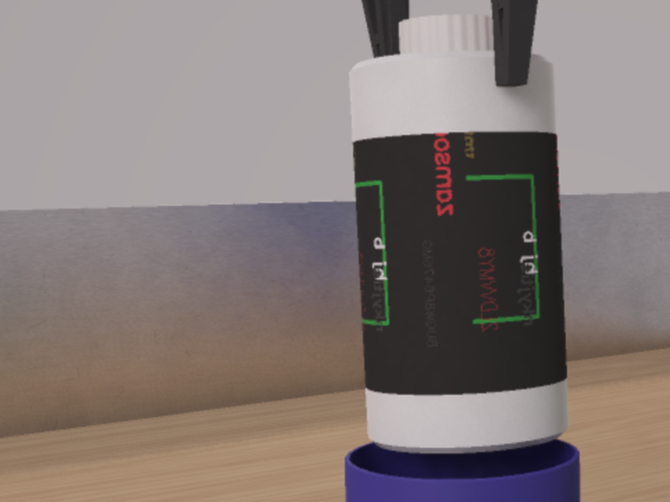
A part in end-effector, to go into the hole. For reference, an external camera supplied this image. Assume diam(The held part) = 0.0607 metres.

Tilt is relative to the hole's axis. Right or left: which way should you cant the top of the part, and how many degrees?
Right, 1.7 degrees

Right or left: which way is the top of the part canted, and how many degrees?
Left, 1.7 degrees

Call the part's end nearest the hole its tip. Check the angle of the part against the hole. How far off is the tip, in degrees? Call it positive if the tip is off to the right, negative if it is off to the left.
+1.7°

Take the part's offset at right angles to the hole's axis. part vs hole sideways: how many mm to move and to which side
2.1 mm, left

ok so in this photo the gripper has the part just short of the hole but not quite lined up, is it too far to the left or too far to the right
too far to the right

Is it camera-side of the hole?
No.

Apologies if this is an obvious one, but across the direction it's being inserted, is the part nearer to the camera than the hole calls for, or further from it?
further

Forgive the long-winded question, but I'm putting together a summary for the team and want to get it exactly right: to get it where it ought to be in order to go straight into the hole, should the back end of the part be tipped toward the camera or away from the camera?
Toward

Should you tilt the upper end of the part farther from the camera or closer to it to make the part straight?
closer

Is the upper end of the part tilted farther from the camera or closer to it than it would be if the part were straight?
farther
